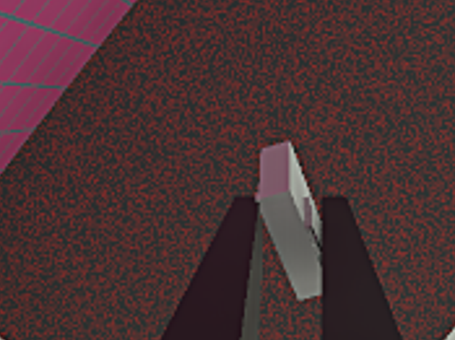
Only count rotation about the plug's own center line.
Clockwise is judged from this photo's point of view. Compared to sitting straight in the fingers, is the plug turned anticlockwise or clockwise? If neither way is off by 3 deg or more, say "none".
Anticlockwise
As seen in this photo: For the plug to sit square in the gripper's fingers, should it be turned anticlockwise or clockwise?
Clockwise
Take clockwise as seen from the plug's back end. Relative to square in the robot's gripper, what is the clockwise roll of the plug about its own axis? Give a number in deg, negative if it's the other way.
-17.6
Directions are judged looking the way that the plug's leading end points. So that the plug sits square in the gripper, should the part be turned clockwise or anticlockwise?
Clockwise
